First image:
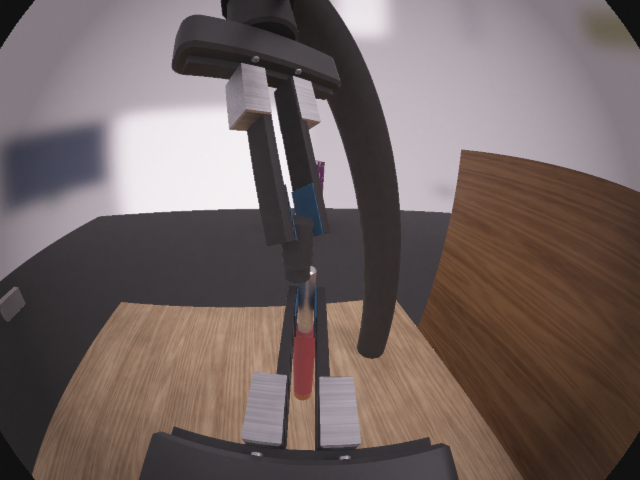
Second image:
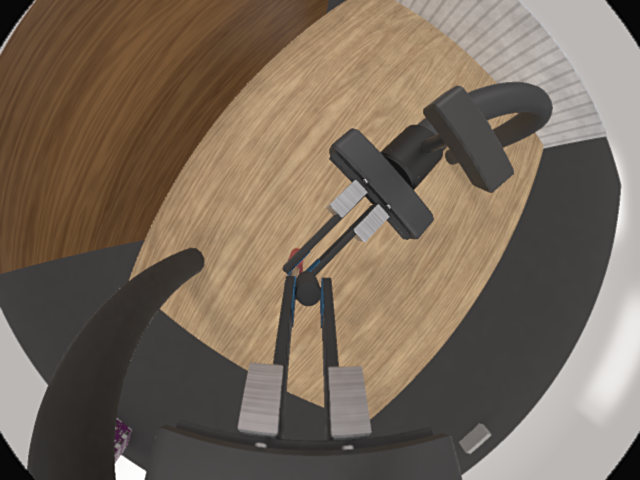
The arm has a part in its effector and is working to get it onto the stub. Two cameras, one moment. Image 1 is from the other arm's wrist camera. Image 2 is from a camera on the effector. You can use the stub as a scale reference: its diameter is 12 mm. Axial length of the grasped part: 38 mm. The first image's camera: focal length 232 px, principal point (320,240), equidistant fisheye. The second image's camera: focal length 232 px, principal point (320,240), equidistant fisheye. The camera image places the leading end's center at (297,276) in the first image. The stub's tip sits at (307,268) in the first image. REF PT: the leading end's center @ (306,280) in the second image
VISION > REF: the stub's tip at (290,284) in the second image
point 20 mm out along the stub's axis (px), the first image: (309,241)
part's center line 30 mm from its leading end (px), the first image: (297,233)
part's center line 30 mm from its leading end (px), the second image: (308,291)
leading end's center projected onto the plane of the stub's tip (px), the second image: (306,279)
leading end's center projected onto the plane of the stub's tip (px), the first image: (297,277)
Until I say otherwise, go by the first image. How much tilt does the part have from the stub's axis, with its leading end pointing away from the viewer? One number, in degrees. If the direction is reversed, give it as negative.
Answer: 2
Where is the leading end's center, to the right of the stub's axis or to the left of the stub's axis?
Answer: left
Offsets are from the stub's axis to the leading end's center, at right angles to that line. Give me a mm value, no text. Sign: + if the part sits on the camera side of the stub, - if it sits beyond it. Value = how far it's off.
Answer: 12.2
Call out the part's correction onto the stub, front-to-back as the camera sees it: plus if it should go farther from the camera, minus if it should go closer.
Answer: +12.2 mm
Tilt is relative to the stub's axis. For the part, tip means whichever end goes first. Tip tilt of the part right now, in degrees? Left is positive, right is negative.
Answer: -2°
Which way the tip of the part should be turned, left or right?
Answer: It should be turned to the left.
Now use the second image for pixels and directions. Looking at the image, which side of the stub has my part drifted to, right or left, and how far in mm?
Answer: Right, 12.7 mm
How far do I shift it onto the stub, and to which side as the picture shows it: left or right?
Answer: 12.7 mm to the left
